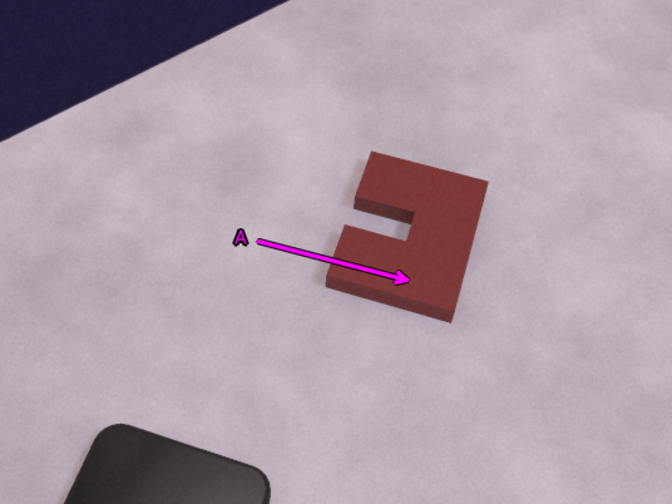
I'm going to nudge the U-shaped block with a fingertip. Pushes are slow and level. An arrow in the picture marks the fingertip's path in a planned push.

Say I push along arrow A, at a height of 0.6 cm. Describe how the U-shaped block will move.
It slides, and turns counterclockwise by about 35° (seen from above).
